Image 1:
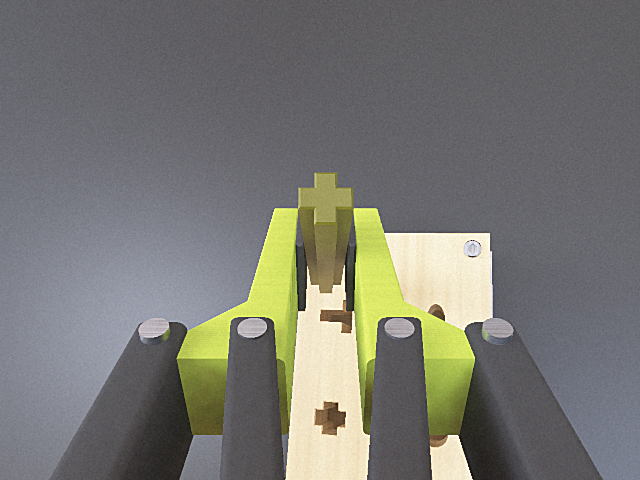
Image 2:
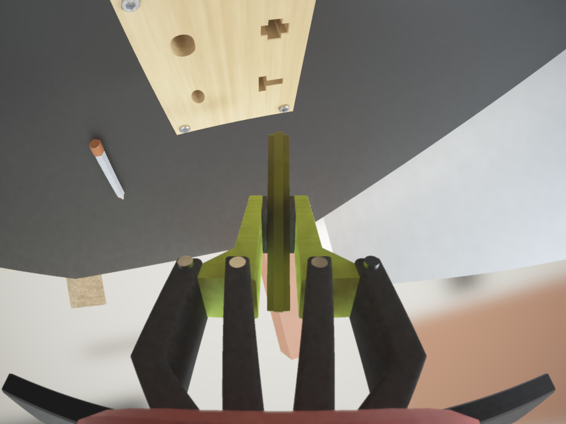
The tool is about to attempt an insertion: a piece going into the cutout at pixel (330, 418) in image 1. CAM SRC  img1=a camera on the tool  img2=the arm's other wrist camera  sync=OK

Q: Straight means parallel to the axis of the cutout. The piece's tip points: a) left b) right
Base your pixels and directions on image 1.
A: a

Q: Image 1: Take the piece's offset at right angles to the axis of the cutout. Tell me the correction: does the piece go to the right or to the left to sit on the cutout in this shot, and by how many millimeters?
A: To the left, 4.3 millimeters

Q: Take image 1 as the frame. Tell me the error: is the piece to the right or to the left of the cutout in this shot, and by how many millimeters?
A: To the right, 4.3 millimeters

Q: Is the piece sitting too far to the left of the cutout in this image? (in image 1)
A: No

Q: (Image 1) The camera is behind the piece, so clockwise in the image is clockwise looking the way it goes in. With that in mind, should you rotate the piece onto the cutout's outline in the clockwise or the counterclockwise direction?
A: Rotate it in the clockwise direction.

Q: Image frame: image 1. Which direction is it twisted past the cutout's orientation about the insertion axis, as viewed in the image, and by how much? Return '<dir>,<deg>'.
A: counterclockwise,4

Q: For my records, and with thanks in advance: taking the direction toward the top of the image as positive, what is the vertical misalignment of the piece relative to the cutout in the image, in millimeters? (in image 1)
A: +41.4 mm

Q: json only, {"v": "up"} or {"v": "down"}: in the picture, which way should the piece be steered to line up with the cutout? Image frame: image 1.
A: {"v": "down"}
